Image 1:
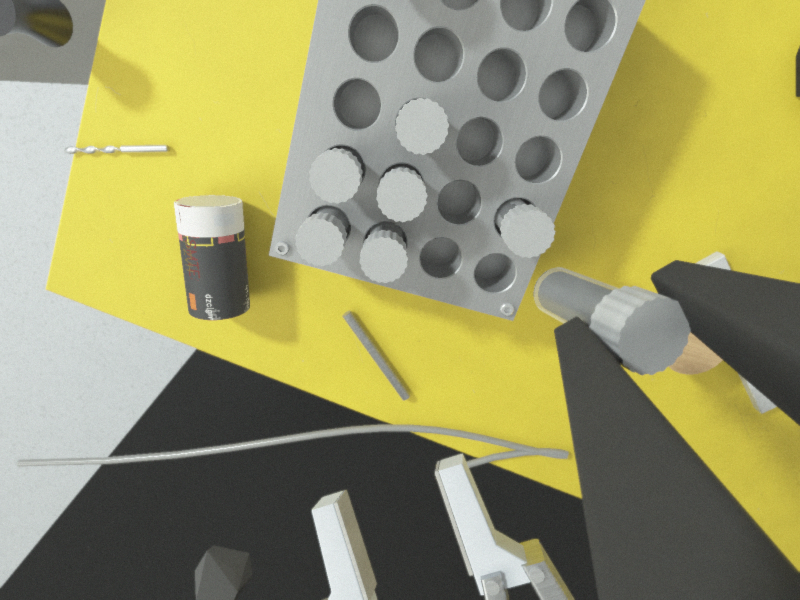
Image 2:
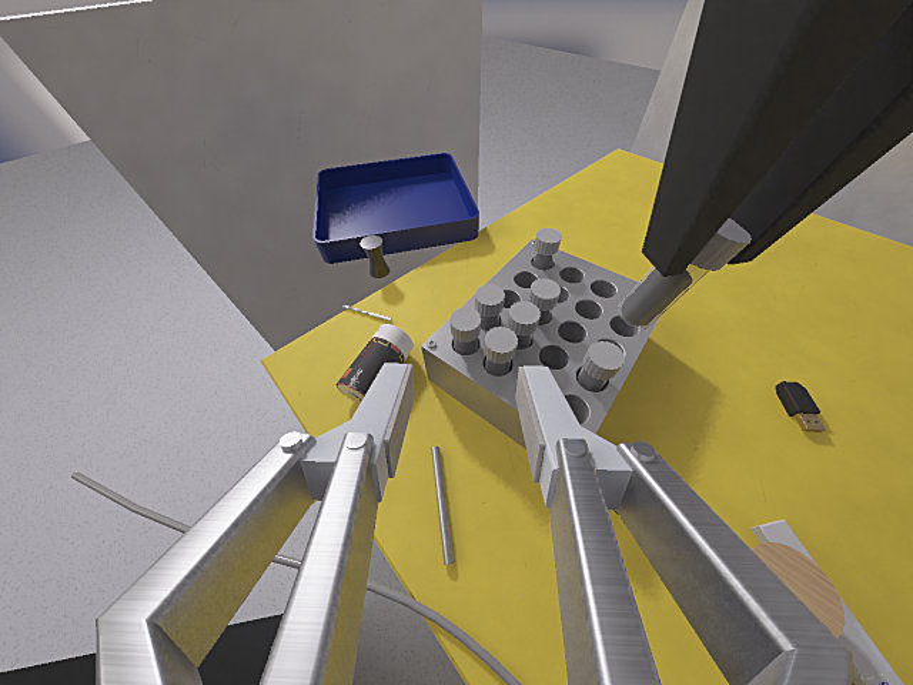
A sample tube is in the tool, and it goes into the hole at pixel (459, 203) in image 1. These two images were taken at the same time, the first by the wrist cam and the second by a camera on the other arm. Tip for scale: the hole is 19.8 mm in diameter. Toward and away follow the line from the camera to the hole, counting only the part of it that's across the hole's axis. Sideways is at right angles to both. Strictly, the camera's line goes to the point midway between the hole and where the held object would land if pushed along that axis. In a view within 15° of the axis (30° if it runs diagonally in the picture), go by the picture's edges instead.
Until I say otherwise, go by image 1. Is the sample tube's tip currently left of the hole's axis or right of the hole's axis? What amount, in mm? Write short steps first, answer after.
Leading end at [554, 290], hole at [459, 203]
Gap along the axis ≈ 68.7 mm
Pushed straight in, it lands at [511, 237]
Its miss has a component of 53.9 px right
Scale that way ≈ 2.17 px/mm
Offset = 53.9 / 2.17 = 24.8 mm
So: right, 24.8 mm

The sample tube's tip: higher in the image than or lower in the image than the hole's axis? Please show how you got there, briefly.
Leading end at [554, 290], hole at [459, 203]
Gap along the axis ≈ 68.7 mm
Pushed straight in, it lands at [511, 237]
Its miss has a component of 34.2 px down in the image
Scale that way ≈ 2.15 px/mm
Offset = 34.2 / 2.15 = 15.9 mm
So: lower

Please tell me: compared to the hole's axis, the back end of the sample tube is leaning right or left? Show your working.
Leading end at [554, 290]
30 mm back along its center line: [609, 316]
If it were straight, that would be at [585, 329]
The difference has a component of 23.4 px right
At about 3.59 px/mm, that's 23.4 / 3.59 = 6.5 mm
Its back end leans asin(6.5 / 30) = 13° that way, so its leading end points left
So: right

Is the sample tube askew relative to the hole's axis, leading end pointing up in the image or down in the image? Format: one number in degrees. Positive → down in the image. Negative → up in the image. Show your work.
Leading end at [554, 290]
30 mm back along its center line: [609, 316]
If it were straight, that would be at [585, 329]
The difference has a component of 11.7 px up in the image
At about 3.3 px/mm, that's 11.7 / 3.3 = 3.5 mm
Its back end leans asin(3.5 / 30) = 7° that way, so its leading end points down in the image
So: 7
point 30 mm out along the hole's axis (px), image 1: [468, 217]
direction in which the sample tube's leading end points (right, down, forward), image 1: [-0.22, -0.26, 0.94]
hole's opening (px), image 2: [553, 356]
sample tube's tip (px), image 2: [632, 316]
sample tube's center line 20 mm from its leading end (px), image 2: [664, 284]
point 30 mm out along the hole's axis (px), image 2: [564, 329]
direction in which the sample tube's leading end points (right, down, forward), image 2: [-0.21, 0.60, 0.77]
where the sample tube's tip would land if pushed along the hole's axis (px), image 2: [587, 387]

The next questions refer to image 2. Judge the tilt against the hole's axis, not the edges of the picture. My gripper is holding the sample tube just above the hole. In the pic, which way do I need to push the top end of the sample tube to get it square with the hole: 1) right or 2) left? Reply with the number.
2

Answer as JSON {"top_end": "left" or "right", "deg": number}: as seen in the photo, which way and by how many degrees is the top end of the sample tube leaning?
{"top_end": "right", "deg": 11}

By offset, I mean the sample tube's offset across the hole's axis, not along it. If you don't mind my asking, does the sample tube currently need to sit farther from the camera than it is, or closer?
farther
